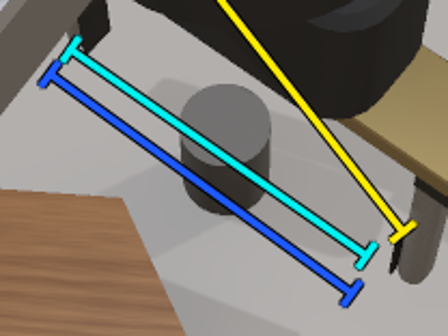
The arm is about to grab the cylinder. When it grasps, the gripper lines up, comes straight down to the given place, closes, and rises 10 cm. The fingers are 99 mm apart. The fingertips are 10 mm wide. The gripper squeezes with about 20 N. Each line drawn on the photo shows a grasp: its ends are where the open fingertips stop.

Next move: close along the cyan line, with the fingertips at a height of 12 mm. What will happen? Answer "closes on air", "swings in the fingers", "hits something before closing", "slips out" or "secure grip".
secure grip
